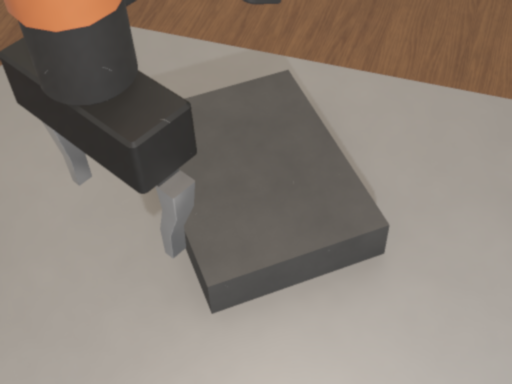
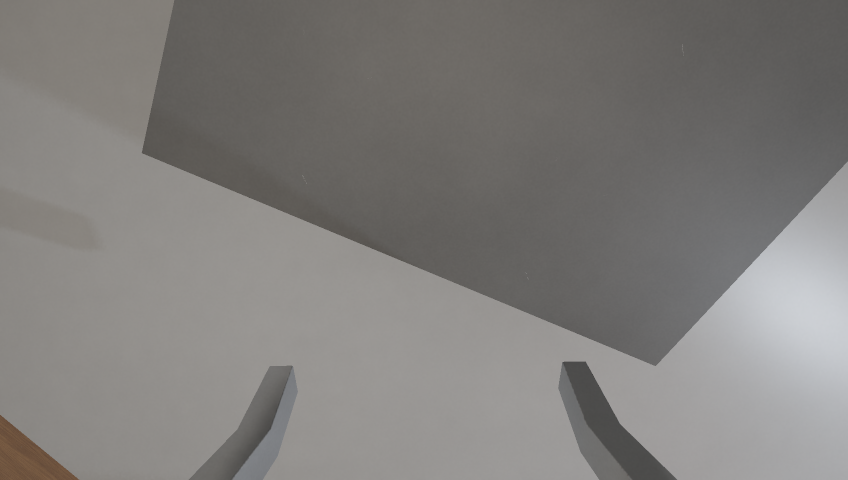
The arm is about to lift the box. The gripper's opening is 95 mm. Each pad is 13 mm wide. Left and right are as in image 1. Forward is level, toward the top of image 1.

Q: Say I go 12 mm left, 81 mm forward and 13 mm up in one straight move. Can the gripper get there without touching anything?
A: Yes
